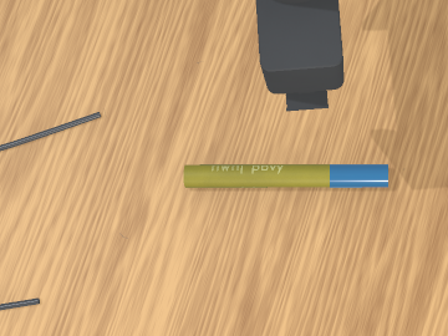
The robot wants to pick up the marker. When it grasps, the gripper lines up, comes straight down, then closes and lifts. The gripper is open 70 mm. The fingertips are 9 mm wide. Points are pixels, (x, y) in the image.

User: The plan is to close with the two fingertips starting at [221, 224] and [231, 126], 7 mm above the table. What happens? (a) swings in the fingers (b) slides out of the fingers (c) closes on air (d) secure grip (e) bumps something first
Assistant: d
